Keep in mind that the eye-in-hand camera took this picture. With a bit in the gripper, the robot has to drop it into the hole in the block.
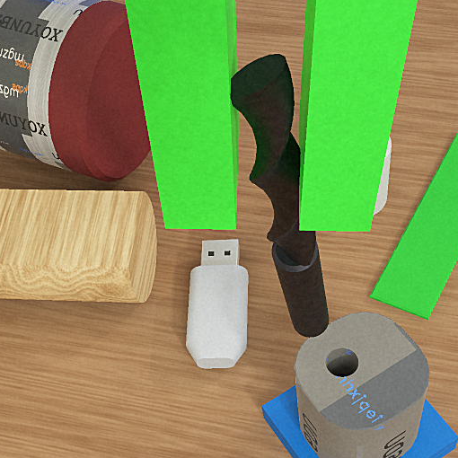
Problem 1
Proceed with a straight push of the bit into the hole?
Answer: Not yet. Swing the bit's rear end 3° right and 14° away from the camera, pivoting on its lower end. Move the bit 7.1 mm right and 4.9 mm away from the camera. Then slide it straight in.
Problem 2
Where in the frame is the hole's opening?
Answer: [342, 362]
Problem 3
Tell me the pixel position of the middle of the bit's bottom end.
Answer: [310, 320]
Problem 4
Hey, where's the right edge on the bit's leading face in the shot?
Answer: [325, 320]
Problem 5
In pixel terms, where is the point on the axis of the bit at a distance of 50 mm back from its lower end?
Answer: [289, 225]
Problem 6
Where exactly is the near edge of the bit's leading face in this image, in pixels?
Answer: [311, 334]
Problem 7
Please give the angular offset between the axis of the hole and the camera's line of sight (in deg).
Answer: 28°
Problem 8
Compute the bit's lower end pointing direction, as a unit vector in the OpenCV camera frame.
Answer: [0.12, 0.28, 0.95]
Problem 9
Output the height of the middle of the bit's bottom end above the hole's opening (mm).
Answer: 28.3 mm
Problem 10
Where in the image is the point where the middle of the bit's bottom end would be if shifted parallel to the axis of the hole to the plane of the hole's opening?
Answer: [313, 380]
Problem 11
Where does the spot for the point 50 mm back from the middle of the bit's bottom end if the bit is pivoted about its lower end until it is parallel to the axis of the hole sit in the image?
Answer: [302, 163]
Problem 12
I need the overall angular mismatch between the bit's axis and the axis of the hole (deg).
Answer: 14°
